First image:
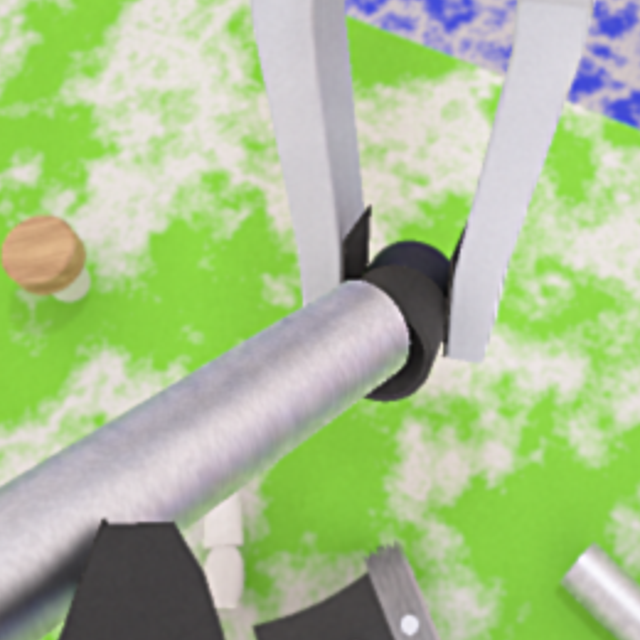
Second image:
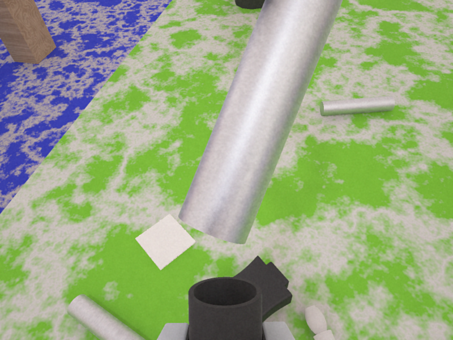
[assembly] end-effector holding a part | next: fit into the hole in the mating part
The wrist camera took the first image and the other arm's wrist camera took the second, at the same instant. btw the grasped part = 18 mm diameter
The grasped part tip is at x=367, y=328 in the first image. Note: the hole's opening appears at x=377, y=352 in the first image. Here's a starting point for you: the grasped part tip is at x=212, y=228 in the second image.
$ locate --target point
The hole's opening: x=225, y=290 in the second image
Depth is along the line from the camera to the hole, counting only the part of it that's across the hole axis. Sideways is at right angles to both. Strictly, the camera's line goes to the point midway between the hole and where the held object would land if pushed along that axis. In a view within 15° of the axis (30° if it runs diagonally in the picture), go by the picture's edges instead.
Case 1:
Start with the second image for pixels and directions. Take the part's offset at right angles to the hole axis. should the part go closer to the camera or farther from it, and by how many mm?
farther from the camera, 18 mm
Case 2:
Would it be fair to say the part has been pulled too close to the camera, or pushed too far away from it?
pulled
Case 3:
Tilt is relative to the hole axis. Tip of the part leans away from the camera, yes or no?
No
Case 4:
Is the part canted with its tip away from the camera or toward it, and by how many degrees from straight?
Tip toward the camera, 3°
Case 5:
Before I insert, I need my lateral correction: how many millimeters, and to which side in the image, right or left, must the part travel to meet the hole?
3 mm, right
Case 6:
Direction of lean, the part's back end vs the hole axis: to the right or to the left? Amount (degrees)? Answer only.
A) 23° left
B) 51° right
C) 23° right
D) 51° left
C
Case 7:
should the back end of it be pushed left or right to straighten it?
left
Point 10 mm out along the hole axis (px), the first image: x=364, y=377
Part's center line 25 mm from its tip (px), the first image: x=268, y=394
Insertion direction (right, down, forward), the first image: [0.23, -0.30, 0.92]
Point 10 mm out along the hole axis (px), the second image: x=224, y=258
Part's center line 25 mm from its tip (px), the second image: x=249, y=135
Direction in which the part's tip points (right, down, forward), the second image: [-0.37, 0.93, -0.01]
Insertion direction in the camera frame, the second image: [0.01, 1.00, 0.06]
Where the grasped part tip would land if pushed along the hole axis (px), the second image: x=213, y=320
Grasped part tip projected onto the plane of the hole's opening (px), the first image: x=398, y=274
